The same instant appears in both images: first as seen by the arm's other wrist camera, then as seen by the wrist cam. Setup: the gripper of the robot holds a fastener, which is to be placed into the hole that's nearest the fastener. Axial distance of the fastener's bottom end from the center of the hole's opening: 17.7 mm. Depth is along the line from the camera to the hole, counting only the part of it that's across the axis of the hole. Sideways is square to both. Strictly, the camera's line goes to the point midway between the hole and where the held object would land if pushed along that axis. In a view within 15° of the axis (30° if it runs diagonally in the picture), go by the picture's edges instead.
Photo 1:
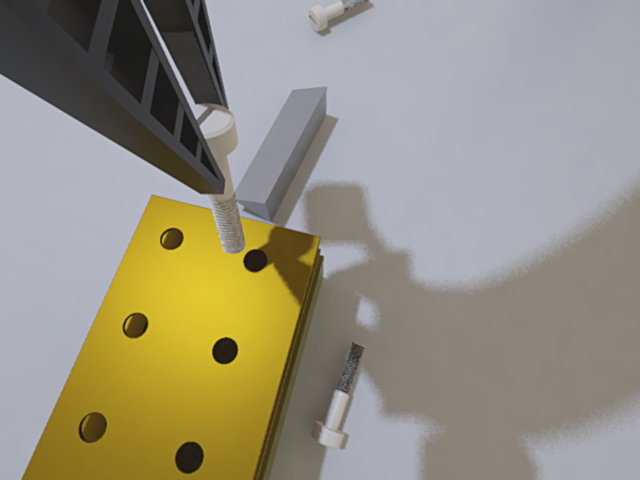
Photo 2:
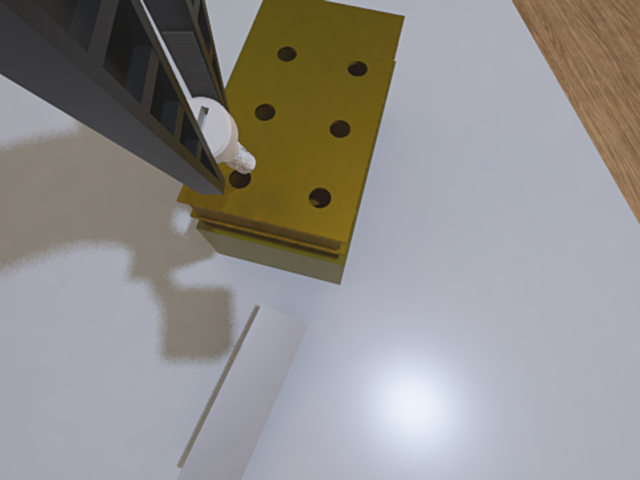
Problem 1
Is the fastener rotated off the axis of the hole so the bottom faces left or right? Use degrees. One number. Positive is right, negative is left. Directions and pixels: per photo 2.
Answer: 9

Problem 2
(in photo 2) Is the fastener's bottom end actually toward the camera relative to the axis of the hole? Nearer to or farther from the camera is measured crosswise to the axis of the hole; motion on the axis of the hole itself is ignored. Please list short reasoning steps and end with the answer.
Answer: Photo 2: bottom at (245, 163), hole at (240, 178)
Photo 1: bottom at (234, 245), hole at (255, 260)
Let g be the gap along the axis, d the offset away from photo 2's camera, and s the offset to the right in photo 2
s ≈ 5.1 mm
In photo 2 it looks 5.7 mm out along the axis: 0.51 g + 0.86 d - 0.02 s = 5.7
In photo 1 it looks 10.0 mm out along the axis: 0.32 g - 0.93 d + 0.17 s = 10.0
Solving: g = 17.7 mm, d = -3.7 mm
Answer: yes

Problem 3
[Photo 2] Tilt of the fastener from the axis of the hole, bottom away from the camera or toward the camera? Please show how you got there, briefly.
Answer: Bottom at (245, 163)
50 mm back along its center line: (210, 136)
If it were straight, that would be at (216, 85)
The difference has a component of 40.2 px toward the camera
At about 2.47 px/mm, that's 40.2 / 2.47 = 16.3 mm
Its upper end leans asin(16.3 / 50) = 19° that way, so its bottom points away from the camera
Answer: away

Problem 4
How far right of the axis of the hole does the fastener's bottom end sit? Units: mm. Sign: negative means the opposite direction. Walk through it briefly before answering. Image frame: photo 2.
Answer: Bottom at (245, 163), hole at (240, 178)
Gap along the axis ≈ 17.7 mm
Pushed straight in, it lands at (251, 181)
Its miss has a component of 10.0 px right
Scale that way ≈ 1.97 px/mm
Offset = 10.0 / 1.97 = 5.1 mm
Answer: 5.1
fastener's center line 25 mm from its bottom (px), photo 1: (223, 203)
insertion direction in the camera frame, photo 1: [0.00, 0.33, 0.95]
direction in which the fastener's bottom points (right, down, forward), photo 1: [-0.02, 0.65, 0.76]
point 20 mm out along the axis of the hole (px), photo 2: (231, 157)
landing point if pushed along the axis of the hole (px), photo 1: (242, 257)

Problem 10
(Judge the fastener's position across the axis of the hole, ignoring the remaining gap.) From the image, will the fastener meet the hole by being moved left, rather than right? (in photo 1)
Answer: No

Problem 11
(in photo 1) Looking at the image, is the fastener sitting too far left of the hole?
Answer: Yes
